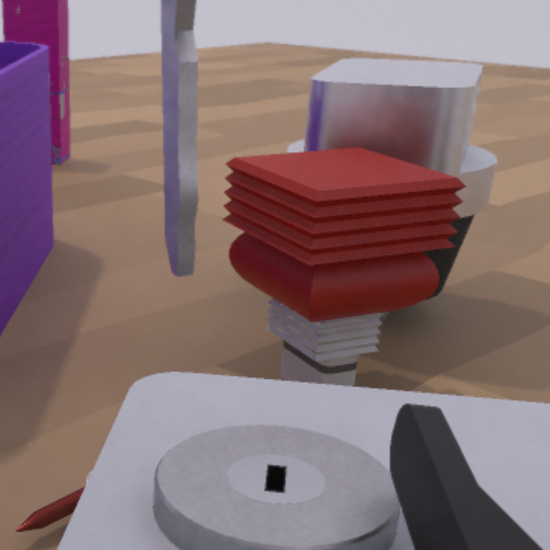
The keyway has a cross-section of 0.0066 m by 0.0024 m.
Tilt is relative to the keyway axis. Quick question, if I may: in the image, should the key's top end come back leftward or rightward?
It should come back 3° rightward.
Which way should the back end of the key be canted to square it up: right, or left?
It should be canted right.
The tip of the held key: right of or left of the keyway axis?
Left
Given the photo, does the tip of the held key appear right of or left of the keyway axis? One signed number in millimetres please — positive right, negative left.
-12.3
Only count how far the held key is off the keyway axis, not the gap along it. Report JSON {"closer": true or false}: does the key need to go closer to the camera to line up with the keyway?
{"closer": false}
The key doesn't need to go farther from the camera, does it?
Yes, it does.
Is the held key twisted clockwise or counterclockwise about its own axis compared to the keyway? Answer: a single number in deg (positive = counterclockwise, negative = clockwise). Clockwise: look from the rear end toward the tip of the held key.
25
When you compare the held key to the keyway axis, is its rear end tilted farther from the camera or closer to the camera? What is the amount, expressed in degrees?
0°
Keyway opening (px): [275, 478]
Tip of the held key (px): [182, 273]
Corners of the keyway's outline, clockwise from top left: [267, 464], [286, 466], [284, 493], [264, 491]
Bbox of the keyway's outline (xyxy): [264, 464, 286, 493]
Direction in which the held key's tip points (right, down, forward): [0.05, 0.89, 0.46]
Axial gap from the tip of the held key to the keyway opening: 27.6 mm
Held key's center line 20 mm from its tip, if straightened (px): [190, 72]
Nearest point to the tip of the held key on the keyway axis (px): [297, 262]
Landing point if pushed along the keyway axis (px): [173, 495]
